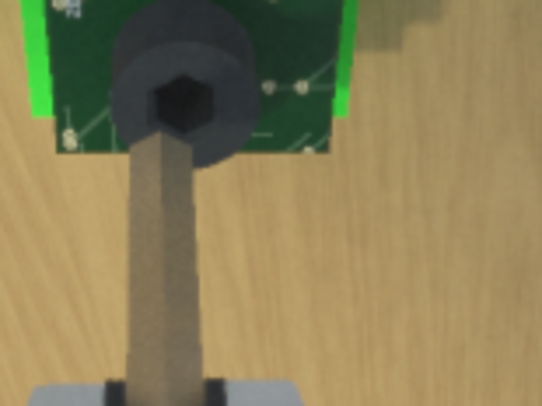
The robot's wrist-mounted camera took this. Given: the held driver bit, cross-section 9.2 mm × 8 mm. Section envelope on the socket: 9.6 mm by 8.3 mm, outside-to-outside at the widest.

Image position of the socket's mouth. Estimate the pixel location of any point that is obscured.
(185, 108)
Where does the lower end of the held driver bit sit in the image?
(160, 159)
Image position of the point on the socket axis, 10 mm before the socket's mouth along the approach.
(187, 150)
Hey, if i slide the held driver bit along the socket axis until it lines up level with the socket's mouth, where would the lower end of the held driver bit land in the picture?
(159, 98)
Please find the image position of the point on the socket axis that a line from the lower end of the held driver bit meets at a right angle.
(188, 169)
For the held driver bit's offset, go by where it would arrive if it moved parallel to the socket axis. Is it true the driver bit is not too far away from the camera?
Yes
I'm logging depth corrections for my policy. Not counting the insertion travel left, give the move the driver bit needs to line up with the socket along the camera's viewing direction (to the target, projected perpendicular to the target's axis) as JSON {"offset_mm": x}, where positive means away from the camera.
{"offset_mm": 2}
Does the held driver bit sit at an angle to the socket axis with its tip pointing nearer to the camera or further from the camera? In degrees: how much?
0°
